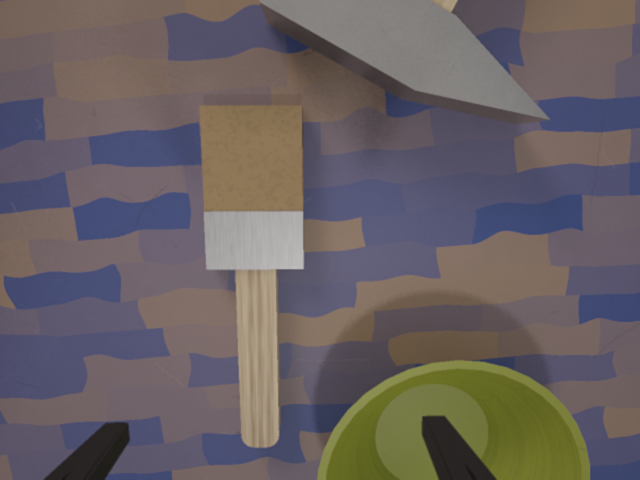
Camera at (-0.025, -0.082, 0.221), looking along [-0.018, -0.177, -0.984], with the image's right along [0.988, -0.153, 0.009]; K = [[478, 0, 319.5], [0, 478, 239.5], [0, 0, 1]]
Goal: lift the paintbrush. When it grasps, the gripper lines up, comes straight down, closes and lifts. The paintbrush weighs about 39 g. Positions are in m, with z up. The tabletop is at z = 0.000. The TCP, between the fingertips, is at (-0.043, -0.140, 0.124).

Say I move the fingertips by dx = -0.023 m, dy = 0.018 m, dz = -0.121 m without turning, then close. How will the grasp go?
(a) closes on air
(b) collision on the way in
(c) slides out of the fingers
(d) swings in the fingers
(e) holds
e

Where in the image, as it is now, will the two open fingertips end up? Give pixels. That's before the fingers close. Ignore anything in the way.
(171, 254) and (311, 251)

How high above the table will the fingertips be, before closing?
0.003 m
